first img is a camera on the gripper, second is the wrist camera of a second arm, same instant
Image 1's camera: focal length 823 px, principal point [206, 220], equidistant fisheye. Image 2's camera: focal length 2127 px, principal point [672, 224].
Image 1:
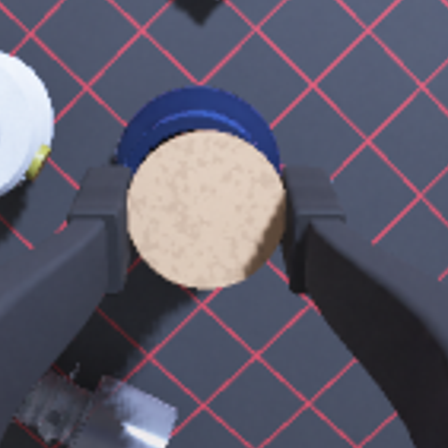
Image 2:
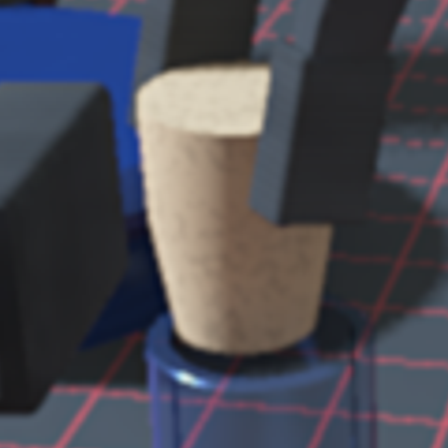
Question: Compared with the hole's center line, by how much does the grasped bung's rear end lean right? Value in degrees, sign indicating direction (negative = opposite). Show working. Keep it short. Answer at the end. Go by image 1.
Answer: Leading end at [206, 186]
30 mm back along its center line: [206, 209]
If it were straight, that would be at [206, 209]
The difference has a component of 0.0 px right
At about 6.37 px/mm, that's 0.0 / 6.37 = 0.0 mm
Its rear end leans asin(0.0 / 30) = 0° that way
Answer: 0
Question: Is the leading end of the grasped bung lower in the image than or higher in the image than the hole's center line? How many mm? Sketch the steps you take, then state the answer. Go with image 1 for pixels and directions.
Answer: Leading end at [206, 186], hole at [195, 190]
Gap along the axis ≈ 1.4 mm
Pushed straight in, it lands at [206, 185]
Its miss has a component of 5.6 px up in the image
Scale that way ≈ 5.05 px/mm
Offset = 5.6 / 5.05 = 1.1 mm
Answer: 1.1 mm higher
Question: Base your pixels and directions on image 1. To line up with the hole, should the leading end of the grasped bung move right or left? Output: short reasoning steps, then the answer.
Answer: Leading end at [206, 186], hole at [195, 190]
Gap along the axis ≈ 1.4 mm
Pushed straight in, it lands at [206, 185]
Its miss has a component of 11.2 px right
Scale that way ≈ 5.13 px/mm
Offset = 11.2 / 5.13 = 2.2 mm
Answer: Left
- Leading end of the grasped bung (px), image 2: [246, 320]
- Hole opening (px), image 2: [262, 334]
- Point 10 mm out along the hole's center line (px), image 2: [260, 266]
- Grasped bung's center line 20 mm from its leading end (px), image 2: [241, 182]
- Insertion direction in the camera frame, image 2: [-0.05, 0.91, 0.41]
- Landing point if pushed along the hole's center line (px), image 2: [246, 330]
